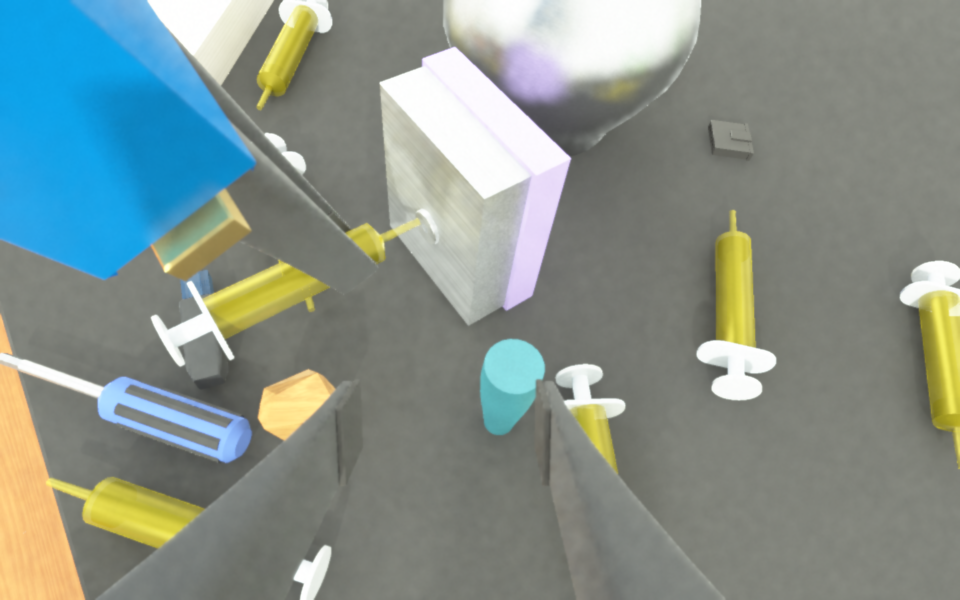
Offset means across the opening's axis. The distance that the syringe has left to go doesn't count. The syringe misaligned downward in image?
No
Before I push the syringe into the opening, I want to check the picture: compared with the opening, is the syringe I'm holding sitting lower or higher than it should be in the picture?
higher
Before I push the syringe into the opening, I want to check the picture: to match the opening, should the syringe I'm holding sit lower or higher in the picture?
lower
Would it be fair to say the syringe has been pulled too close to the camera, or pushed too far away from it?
pulled
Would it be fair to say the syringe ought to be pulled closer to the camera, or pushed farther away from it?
pushed
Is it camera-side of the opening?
Yes.
